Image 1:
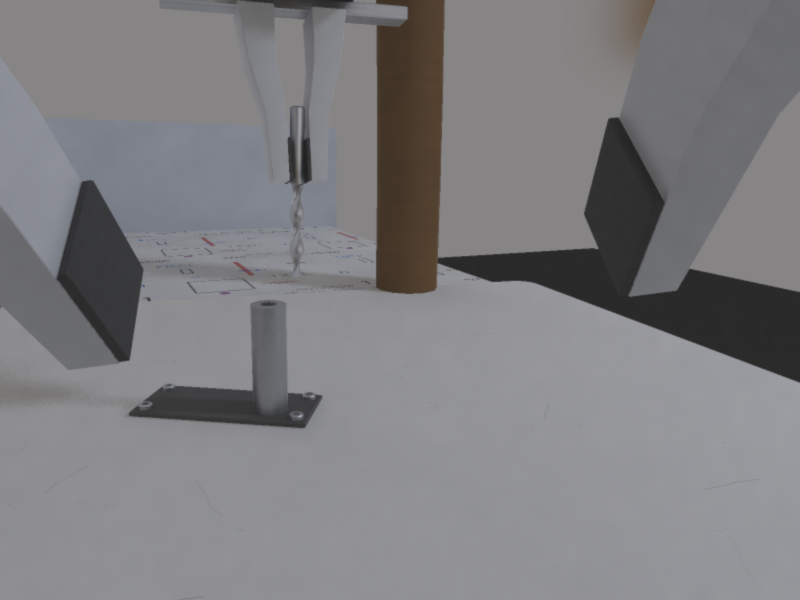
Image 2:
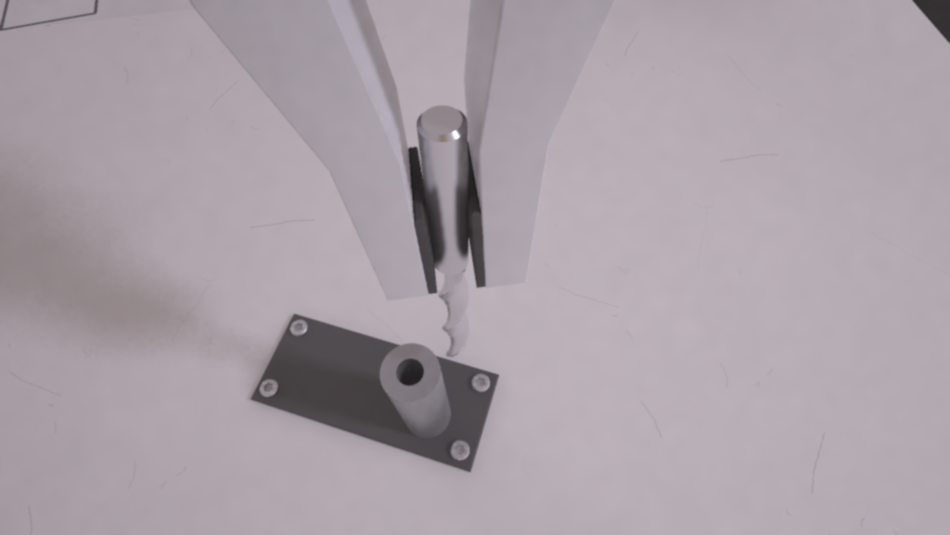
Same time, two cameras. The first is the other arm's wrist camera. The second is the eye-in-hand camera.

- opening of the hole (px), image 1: (268, 304)
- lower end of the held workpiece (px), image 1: (296, 276)
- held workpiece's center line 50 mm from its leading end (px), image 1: (297, 166)
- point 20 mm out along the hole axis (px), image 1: (267, 261)
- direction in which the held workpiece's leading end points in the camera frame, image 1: [-0.03, 0.98, 0.18]
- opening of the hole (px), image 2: (410, 371)
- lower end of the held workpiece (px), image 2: (456, 348)
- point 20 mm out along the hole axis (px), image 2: (399, 347)
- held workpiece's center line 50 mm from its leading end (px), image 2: (449, 235)
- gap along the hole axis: 12 mm
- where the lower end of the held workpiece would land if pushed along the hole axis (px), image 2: (458, 363)
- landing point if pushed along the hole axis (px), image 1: (297, 302)
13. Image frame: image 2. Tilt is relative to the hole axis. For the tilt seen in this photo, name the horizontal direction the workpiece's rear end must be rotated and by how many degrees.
Left, 2°
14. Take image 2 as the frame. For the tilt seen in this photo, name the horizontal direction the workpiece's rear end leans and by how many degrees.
Right, 2°
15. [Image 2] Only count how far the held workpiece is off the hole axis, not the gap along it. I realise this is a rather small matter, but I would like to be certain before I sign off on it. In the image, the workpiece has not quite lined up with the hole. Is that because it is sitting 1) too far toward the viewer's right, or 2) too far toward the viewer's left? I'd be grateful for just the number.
1
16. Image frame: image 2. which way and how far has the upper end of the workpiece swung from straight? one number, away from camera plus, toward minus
+2°
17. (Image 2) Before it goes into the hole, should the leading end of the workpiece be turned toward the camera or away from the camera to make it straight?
away
